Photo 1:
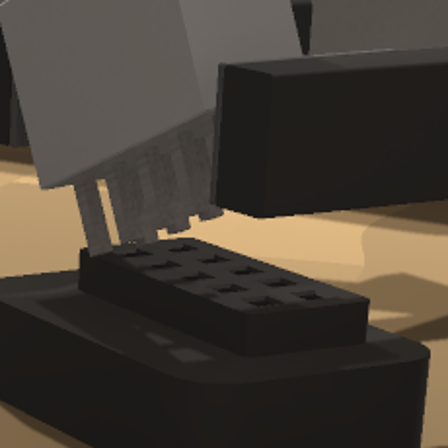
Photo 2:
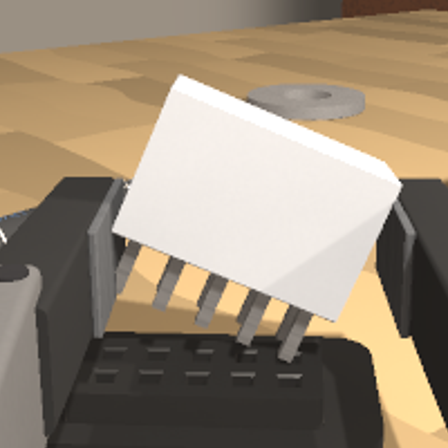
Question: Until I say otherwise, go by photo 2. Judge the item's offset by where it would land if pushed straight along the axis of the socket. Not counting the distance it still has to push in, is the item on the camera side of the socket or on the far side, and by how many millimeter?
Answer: On the far side, 5.3 mm.
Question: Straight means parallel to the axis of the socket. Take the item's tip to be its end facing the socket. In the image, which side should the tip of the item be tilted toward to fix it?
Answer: Right
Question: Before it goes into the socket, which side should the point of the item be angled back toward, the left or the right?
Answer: It should be angled back toward the right.
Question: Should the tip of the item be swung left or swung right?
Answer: It should be swung right.
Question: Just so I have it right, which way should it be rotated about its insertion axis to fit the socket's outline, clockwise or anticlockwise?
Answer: Clockwise
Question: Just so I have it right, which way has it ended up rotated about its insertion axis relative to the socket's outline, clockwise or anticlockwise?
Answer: Anticlockwise
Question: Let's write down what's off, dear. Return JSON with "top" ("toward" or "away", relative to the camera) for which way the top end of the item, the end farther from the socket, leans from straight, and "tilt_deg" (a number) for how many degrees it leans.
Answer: {"top": "away", "tilt_deg": 2}
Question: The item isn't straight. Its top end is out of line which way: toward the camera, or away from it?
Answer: away
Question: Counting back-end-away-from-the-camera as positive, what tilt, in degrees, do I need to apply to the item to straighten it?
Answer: -2 degrees
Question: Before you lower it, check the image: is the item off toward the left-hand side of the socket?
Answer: No
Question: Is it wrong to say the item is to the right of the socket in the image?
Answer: No
